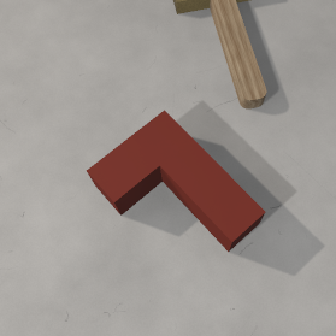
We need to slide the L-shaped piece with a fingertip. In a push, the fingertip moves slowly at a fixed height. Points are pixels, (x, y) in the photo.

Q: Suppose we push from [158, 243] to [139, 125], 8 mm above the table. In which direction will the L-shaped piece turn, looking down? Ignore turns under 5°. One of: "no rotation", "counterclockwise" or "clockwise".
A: clockwise
